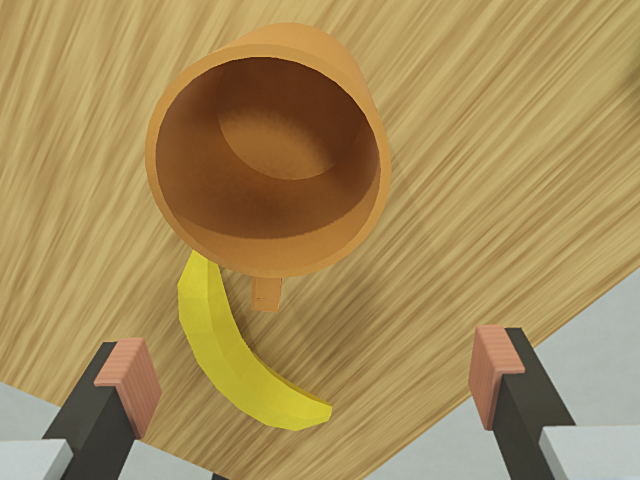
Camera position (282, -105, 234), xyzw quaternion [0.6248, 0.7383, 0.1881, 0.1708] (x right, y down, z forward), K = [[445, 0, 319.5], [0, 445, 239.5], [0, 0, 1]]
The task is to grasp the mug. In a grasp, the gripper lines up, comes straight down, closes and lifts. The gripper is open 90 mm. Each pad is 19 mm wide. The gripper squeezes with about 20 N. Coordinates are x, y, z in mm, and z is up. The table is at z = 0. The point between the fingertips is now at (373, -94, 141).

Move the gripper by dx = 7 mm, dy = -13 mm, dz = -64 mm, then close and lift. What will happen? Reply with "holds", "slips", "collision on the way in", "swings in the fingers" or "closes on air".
holds
